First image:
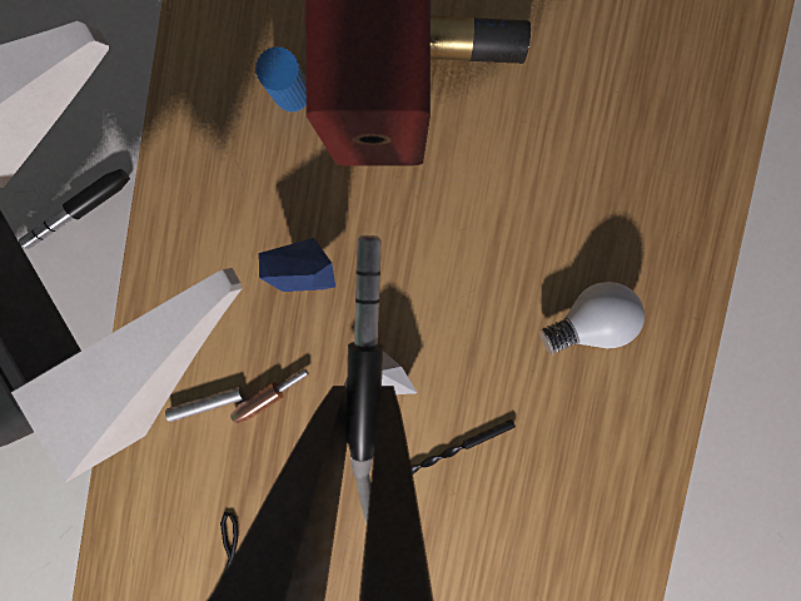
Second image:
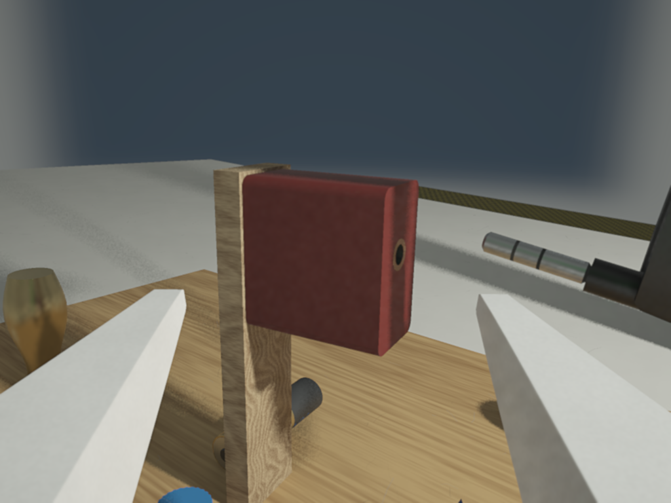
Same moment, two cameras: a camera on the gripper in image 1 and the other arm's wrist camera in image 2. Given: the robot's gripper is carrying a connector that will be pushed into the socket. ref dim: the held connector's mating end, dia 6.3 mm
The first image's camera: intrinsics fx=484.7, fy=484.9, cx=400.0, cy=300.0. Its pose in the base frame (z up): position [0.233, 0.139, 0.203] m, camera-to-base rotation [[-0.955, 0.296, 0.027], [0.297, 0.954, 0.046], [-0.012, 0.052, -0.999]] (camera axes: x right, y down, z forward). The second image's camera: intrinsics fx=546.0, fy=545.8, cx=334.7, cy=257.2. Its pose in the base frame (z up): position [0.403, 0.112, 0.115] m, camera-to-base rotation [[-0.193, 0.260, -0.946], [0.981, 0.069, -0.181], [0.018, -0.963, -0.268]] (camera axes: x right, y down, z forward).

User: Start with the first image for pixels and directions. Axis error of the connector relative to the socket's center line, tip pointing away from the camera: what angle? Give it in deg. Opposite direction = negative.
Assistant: -10

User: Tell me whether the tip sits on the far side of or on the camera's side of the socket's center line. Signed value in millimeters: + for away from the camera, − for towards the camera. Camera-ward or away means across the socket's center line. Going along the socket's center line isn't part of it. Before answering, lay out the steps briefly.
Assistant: The first image: tip at (369, 236), socket at (371, 139)
The second image: tip at (484, 240), socket at (399, 254)
Let g be the gap along the axis, d the offset away from the first image's camera, and s the offset to the right in the first image
s ≈ -0.7 mm
In the first image it looks 23.8 mm out along the axis: 0.96 g + 0.26 d = 23.8
In the second image it looks -7.9 mm across the axis (down is positive): 0.98 d - 0.21 s = -7.9
Solving: g = 27.0 mm, d = -8.2 mm
Answer: -8.2

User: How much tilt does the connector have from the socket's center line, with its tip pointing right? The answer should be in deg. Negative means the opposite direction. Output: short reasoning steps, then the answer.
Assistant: Tip at (369, 236)
50 mm back along its center line: (363, 413)
If it were straight, that would be at (370, 425)
The difference has a component of 7.1 px left
At about 3.65 px/mm, that's 7.1 / 3.65 = 1.9 mm
Its tail end leans asin(1.9 / 50) = 2° that way, so its tip points right
Answer: 2
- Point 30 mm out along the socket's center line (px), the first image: (372, 249)
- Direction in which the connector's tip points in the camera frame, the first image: [0.05, -0.97, -0.23]
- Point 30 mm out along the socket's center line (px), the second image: (492, 268)
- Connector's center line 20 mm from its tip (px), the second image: (552, 262)
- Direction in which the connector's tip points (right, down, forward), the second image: [-0.84, -0.32, 0.44]
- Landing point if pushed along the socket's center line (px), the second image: (400, 230)
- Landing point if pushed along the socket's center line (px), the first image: (369, 130)
